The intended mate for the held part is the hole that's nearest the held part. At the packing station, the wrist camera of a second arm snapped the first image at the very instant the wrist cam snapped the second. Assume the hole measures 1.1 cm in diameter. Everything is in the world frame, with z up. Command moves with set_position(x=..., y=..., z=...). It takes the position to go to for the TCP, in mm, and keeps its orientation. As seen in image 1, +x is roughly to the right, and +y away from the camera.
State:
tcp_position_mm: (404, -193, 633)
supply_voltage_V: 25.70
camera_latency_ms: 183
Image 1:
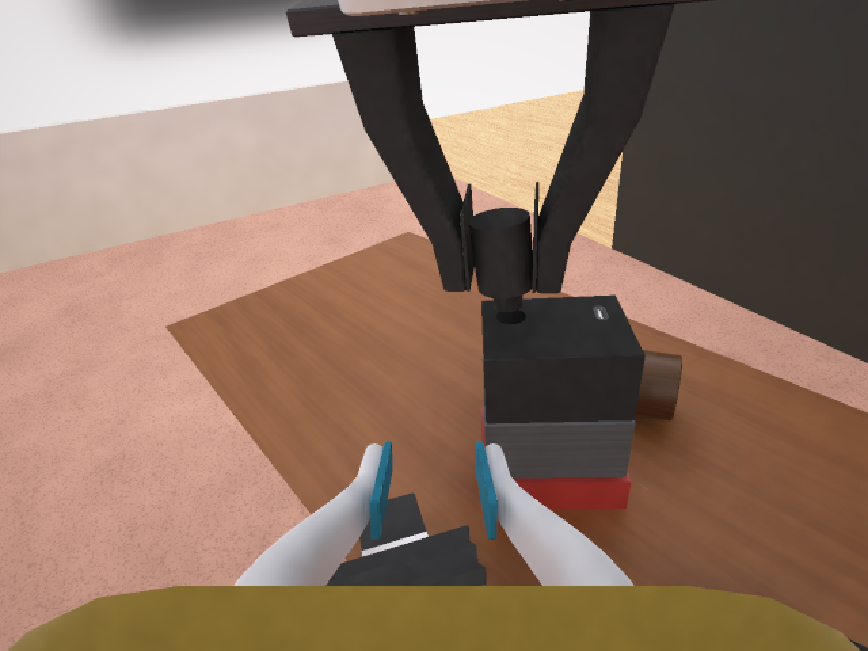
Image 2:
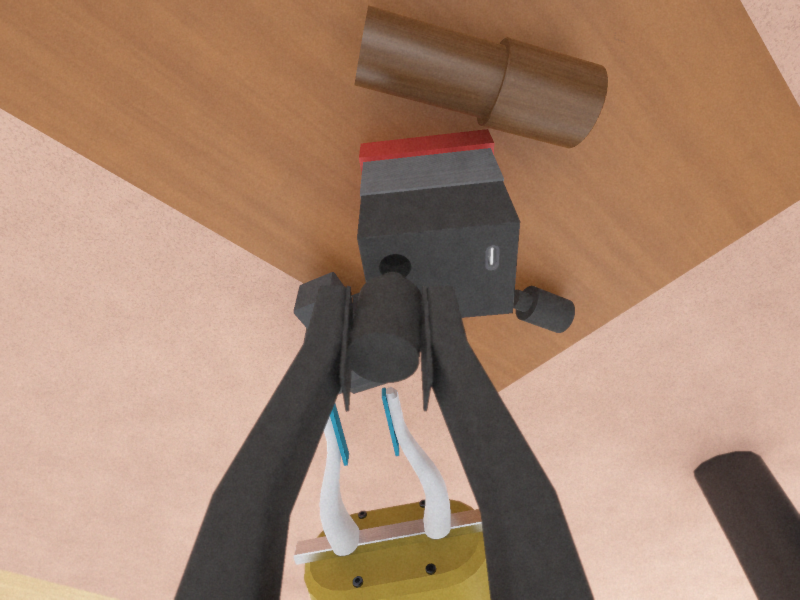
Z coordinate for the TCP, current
633

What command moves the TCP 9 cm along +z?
set_position(x=404, y=-193, z=723)

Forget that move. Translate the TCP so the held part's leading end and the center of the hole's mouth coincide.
set_position(x=405, y=-191, z=627)
